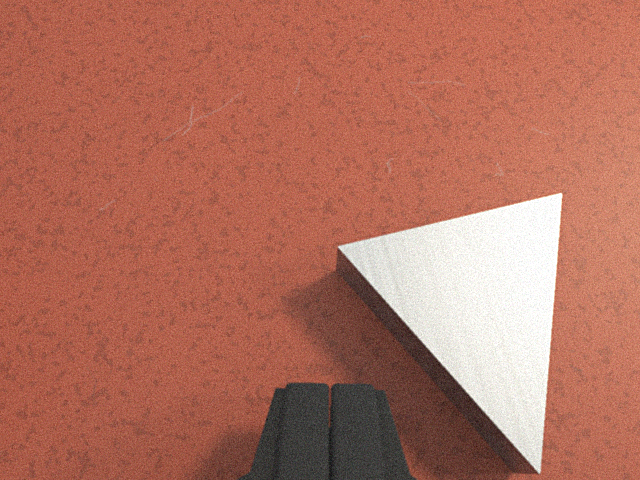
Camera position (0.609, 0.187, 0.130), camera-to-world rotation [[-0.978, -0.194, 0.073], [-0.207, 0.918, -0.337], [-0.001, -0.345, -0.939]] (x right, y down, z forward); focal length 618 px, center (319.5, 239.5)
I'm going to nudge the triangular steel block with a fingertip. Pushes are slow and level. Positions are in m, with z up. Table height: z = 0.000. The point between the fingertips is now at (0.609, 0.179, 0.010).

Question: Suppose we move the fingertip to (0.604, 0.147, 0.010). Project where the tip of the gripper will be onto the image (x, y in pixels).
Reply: (383, 266)

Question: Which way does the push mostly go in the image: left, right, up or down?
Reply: up

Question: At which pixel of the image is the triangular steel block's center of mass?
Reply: (468, 306)

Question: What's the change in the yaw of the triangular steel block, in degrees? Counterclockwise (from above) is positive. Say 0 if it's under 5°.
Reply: -30

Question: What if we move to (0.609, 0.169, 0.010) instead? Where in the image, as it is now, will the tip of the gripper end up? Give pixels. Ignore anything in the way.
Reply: (340, 367)
